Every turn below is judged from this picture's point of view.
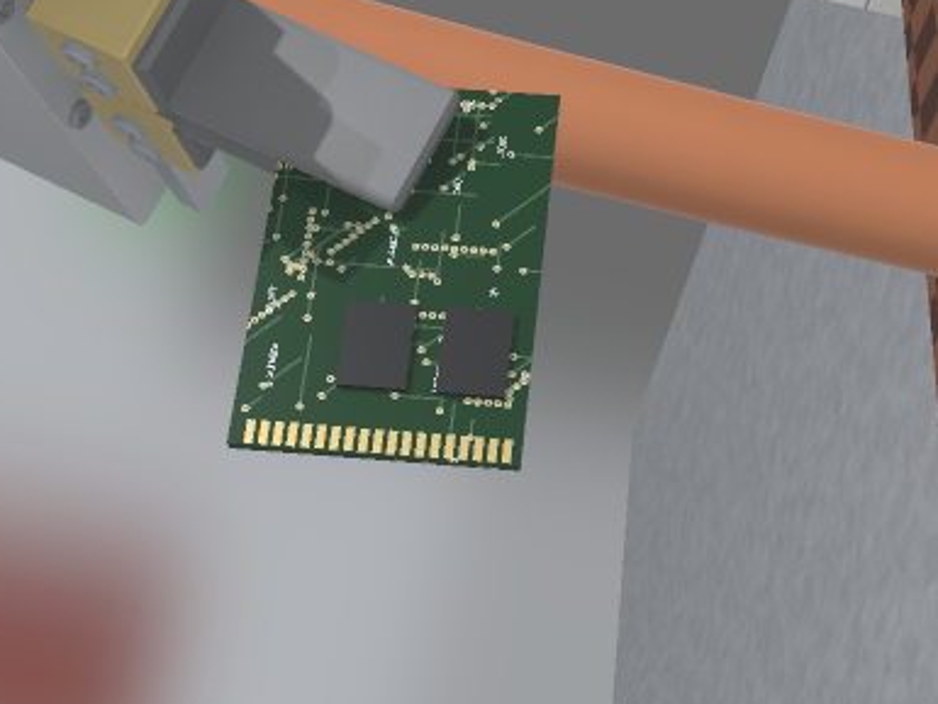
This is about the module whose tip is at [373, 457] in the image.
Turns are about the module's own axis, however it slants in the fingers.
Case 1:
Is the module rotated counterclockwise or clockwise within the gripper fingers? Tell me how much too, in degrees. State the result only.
3° clockwise

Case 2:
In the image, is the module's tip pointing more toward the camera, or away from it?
Toward
